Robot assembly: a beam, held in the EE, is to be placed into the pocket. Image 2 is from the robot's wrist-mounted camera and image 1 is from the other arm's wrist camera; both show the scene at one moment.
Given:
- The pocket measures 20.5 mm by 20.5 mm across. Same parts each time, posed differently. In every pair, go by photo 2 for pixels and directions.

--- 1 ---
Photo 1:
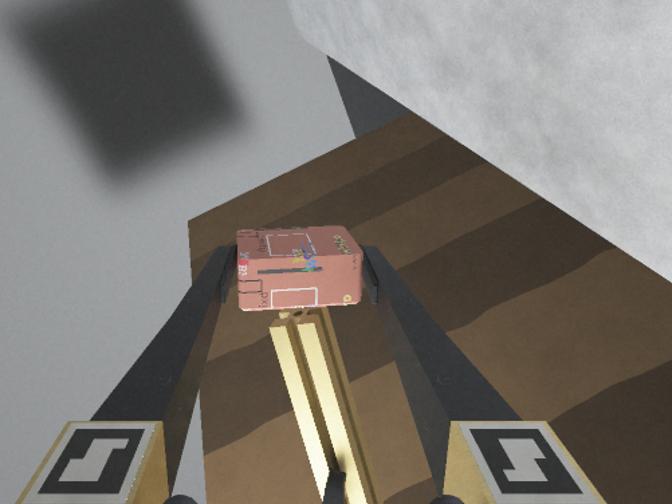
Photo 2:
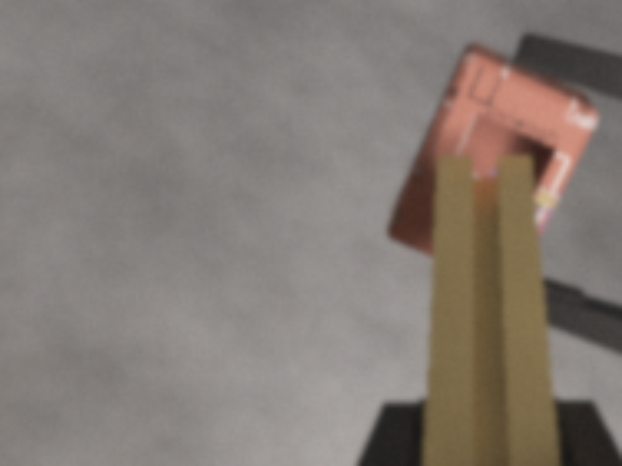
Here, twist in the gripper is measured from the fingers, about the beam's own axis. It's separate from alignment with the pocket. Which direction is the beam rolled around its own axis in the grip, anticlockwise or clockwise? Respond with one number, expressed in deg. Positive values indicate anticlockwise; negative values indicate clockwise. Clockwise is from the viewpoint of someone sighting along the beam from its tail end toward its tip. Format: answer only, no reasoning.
0
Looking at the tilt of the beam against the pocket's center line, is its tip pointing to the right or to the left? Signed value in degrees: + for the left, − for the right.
+1
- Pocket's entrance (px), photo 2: [498, 170]
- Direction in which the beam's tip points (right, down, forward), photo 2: [-0.01, -0.59, 0.81]

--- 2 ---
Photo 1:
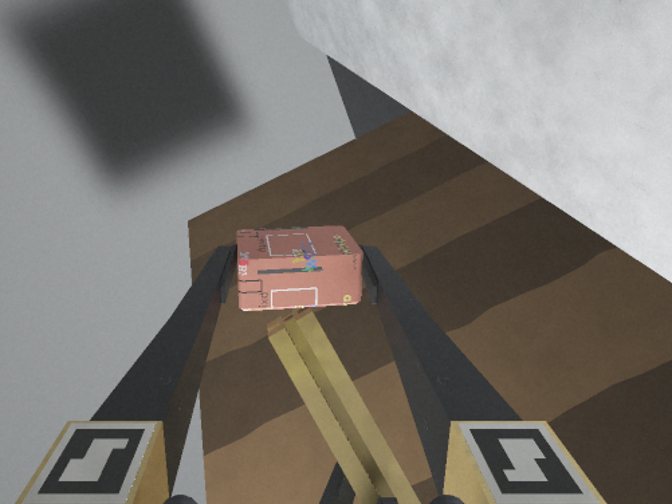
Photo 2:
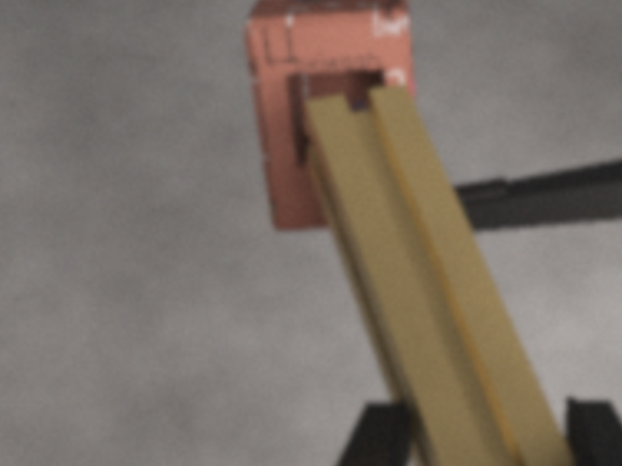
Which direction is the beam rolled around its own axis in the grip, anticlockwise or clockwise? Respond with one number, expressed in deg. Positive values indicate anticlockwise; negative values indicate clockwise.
-6
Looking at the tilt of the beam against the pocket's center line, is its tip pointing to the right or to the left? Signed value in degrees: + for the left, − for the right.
+22
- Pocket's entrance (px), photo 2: [340, 118]
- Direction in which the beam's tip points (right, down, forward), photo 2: [-0.35, -0.78, 0.52]
